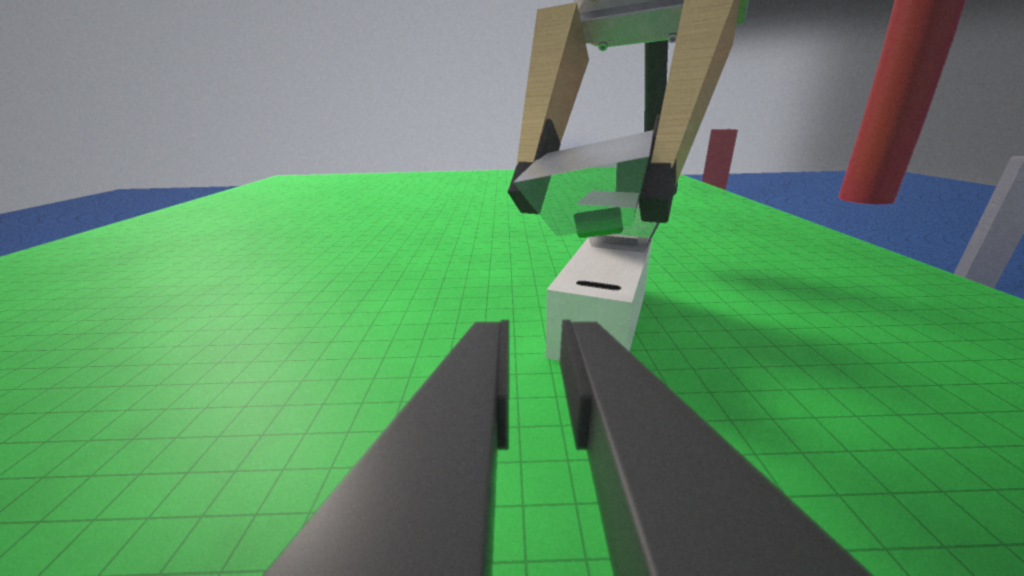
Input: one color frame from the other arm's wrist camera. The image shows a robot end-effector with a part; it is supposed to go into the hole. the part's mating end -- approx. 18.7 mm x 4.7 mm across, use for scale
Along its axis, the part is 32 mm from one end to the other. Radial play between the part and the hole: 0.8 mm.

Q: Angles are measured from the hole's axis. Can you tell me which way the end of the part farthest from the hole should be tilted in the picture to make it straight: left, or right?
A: Right

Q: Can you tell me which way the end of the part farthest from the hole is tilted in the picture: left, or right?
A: Left

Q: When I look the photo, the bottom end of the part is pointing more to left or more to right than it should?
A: right

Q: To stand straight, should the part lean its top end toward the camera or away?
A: away

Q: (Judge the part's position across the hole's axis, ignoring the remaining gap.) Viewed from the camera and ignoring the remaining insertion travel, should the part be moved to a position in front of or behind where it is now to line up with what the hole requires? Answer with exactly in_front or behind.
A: behind

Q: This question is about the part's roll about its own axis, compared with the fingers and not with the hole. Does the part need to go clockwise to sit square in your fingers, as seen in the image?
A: Yes

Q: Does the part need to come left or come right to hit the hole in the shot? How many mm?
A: Right, 0.8 mm
